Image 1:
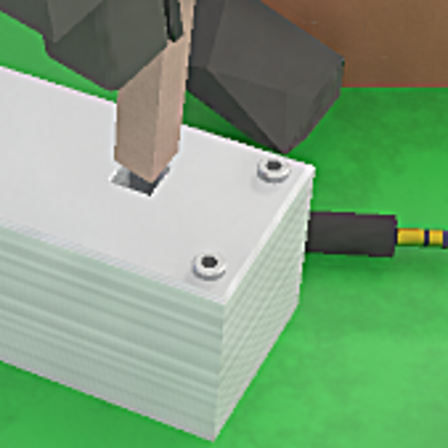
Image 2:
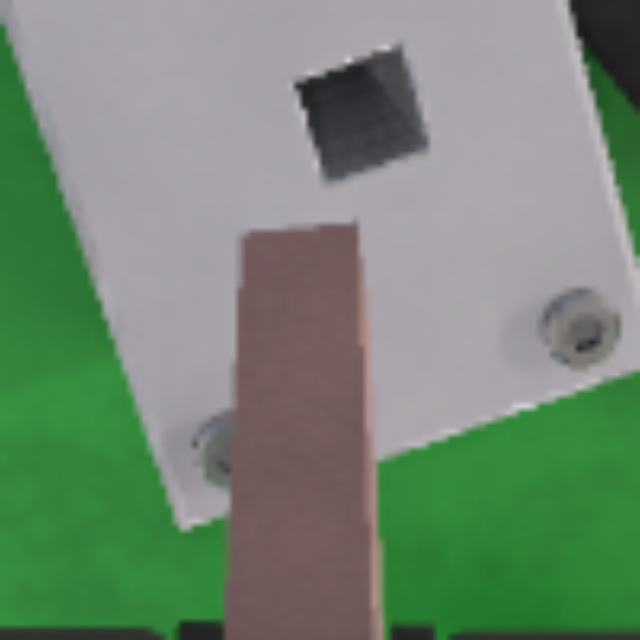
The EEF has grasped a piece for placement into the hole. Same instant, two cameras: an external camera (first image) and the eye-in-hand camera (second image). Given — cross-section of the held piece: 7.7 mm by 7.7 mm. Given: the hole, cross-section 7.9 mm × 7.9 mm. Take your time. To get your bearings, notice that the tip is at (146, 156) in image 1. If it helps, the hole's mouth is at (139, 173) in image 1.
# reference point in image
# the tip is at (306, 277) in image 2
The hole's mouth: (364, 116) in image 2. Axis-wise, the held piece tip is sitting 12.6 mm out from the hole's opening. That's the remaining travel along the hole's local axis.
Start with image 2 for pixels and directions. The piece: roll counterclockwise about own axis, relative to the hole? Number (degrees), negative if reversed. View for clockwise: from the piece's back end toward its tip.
-9

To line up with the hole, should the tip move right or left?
Right

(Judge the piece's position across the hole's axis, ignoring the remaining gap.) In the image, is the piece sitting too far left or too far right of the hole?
Left

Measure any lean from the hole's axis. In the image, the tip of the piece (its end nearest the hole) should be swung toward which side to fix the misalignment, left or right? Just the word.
left

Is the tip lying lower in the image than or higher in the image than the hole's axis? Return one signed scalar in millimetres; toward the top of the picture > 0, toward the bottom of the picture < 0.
-7

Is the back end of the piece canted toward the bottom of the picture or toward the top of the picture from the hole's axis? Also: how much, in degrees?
Down, 11°

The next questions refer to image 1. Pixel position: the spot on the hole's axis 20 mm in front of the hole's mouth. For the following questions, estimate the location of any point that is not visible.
(143, 84)

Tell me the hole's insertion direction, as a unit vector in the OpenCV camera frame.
[0.06, 0.66, 0.75]

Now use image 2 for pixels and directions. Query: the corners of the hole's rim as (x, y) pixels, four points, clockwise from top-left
(295, 83), (402, 46), (432, 149), (326, 185)

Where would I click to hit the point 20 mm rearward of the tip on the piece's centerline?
(306, 454)

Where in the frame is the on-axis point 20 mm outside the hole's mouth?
(432, 206)

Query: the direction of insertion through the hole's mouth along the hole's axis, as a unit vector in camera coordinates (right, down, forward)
[-0.15, -0.31, 0.94]

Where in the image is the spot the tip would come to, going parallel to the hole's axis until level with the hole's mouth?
(271, 216)

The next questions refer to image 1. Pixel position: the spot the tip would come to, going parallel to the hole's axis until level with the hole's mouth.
(143, 211)
